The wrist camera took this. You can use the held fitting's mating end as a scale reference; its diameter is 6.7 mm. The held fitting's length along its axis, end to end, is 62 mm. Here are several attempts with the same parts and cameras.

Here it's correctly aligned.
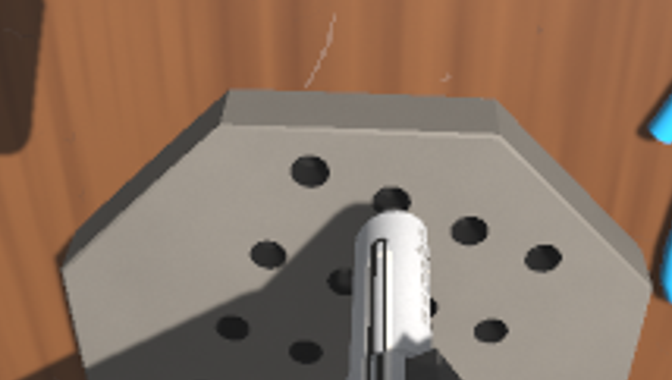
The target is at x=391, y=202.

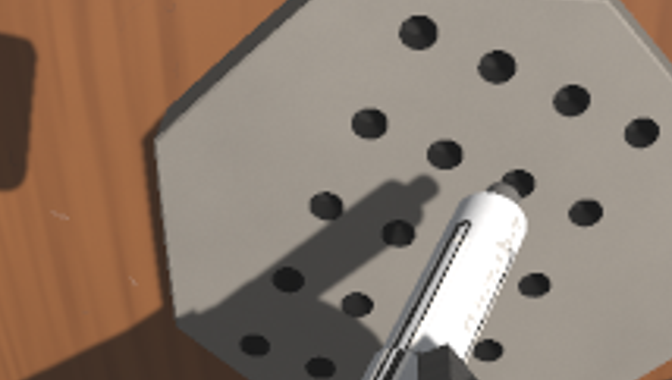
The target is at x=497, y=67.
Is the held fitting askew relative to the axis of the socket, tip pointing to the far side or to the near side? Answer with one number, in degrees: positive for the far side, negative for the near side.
-9
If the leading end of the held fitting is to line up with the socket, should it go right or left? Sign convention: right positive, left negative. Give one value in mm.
1.9
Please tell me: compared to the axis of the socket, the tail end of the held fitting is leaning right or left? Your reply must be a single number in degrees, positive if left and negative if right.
25
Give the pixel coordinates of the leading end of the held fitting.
x=503, y=195

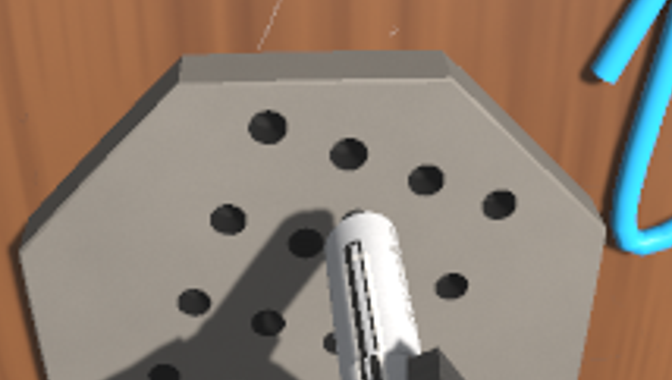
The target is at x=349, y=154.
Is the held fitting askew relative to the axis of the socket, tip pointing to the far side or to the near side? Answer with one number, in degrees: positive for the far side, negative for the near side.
-4
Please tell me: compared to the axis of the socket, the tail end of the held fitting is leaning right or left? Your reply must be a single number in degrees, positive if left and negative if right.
0
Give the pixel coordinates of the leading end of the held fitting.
x=356, y=222

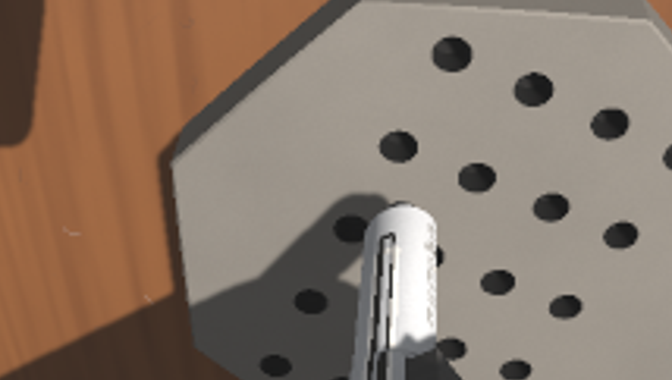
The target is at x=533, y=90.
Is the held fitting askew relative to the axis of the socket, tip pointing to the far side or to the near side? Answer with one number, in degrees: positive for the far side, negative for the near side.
-1
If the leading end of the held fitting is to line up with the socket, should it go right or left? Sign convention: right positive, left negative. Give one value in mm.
27.0
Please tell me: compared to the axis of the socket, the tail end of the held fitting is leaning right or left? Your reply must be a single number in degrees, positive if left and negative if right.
1
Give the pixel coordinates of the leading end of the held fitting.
x=401, y=213

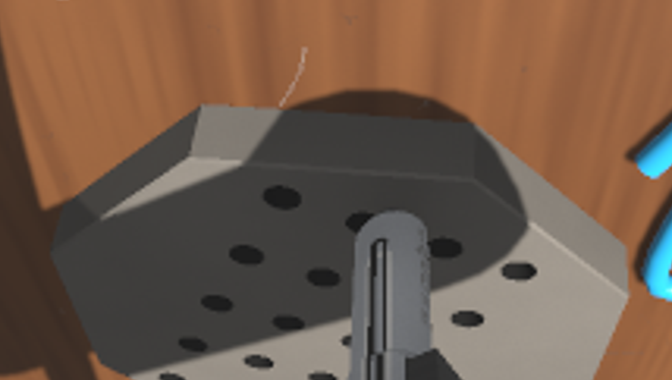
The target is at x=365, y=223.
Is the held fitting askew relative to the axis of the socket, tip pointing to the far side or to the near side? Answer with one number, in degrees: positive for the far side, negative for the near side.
17
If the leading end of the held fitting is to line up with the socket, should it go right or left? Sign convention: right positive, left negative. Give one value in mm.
-5.1
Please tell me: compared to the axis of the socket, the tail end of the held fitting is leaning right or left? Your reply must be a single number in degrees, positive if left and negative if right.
-2
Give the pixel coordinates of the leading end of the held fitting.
x=391, y=220

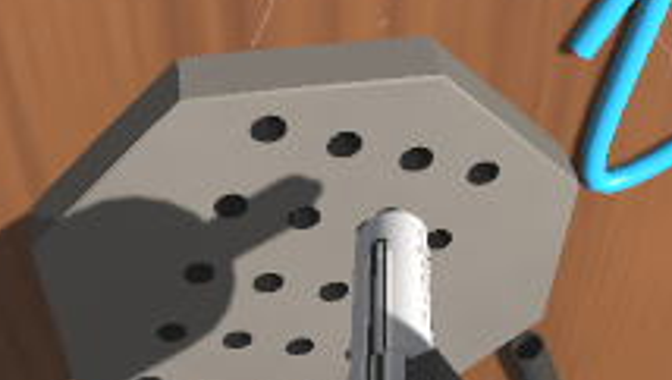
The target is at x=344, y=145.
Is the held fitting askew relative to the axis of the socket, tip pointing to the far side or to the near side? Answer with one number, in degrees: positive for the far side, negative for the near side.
12
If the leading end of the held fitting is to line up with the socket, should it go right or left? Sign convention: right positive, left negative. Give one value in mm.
-5.1
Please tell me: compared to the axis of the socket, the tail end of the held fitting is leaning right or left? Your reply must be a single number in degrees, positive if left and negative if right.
10
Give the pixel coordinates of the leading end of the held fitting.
x=391, y=220

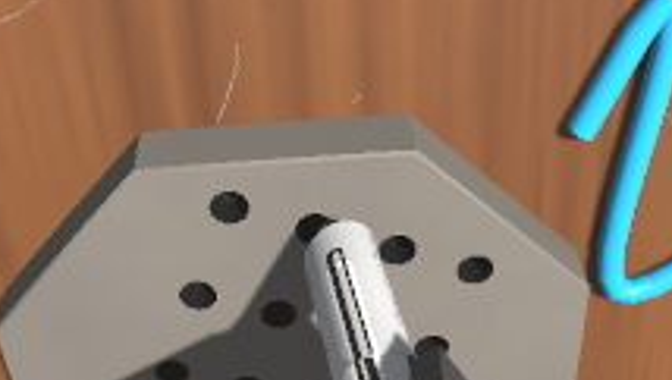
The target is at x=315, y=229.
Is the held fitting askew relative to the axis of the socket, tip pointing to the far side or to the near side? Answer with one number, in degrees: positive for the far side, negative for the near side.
1
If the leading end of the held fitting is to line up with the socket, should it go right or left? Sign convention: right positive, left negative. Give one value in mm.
-3.5
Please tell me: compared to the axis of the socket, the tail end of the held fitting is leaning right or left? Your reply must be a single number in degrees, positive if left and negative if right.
-7
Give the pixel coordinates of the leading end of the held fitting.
x=333, y=233

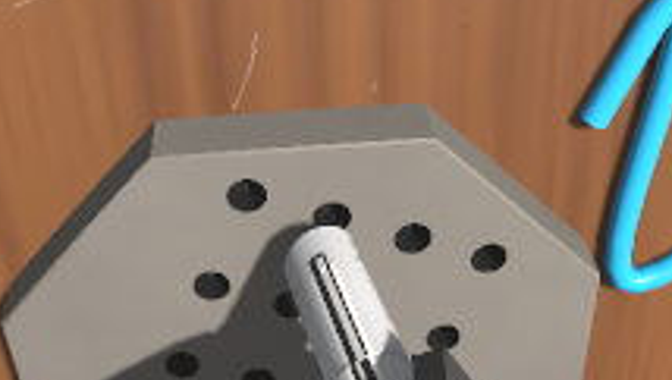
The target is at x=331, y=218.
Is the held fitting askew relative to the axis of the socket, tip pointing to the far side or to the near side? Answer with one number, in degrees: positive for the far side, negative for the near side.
1
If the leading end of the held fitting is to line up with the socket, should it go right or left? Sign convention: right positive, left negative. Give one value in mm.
4.7
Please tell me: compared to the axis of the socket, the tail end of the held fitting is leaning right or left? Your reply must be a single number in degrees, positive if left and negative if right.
-10
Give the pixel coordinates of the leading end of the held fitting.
x=310, y=239
